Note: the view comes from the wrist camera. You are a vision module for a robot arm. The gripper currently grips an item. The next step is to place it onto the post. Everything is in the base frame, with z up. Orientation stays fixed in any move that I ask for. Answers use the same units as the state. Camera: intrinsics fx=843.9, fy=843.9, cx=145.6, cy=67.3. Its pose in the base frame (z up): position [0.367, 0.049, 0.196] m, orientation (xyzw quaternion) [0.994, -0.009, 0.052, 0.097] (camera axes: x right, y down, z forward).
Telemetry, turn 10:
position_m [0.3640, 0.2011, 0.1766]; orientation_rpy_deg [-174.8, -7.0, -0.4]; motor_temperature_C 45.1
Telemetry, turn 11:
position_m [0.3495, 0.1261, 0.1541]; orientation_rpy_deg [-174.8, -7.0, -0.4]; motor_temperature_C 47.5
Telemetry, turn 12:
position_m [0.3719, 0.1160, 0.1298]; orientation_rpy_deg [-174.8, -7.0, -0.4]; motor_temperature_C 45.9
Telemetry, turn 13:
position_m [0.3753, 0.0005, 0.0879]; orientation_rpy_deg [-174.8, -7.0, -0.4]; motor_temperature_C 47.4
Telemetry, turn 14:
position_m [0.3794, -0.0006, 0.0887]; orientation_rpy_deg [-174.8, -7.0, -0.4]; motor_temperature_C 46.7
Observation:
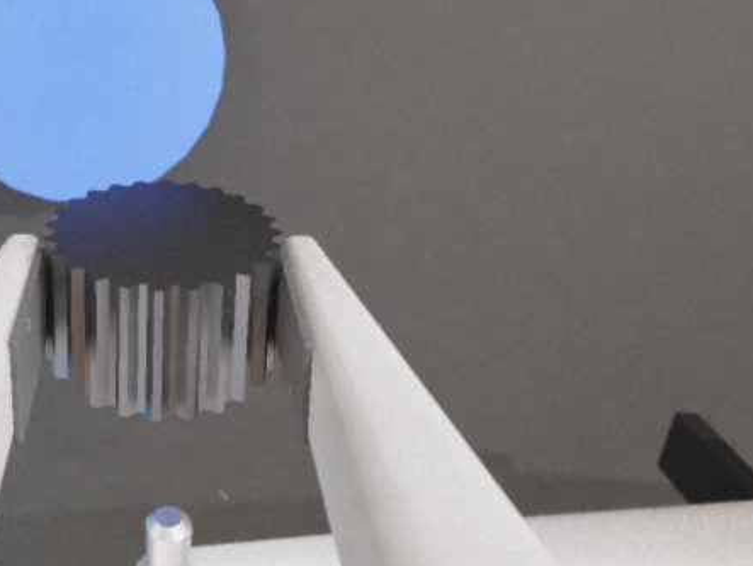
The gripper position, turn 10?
[0.3640, 0.2011, 0.1766]
